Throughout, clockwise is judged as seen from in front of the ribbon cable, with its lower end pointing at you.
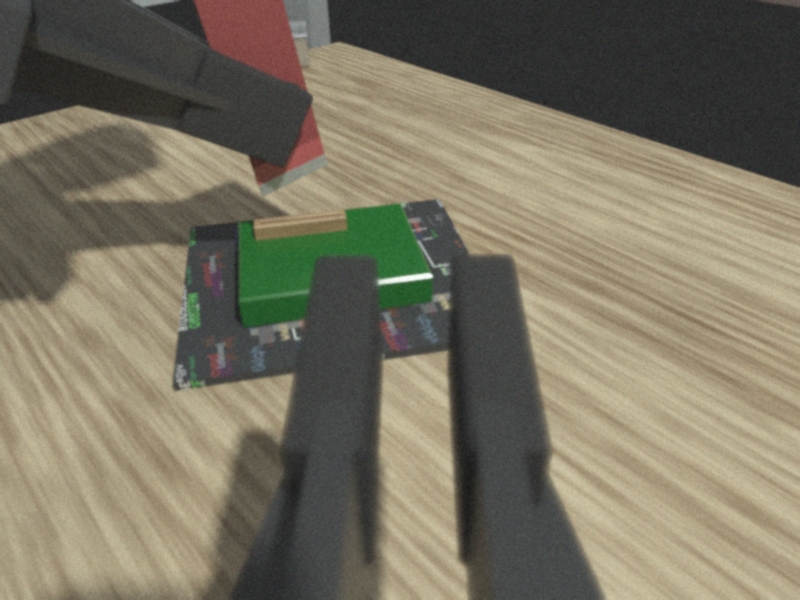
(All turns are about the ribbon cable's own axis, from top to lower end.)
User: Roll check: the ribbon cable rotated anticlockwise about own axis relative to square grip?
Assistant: No
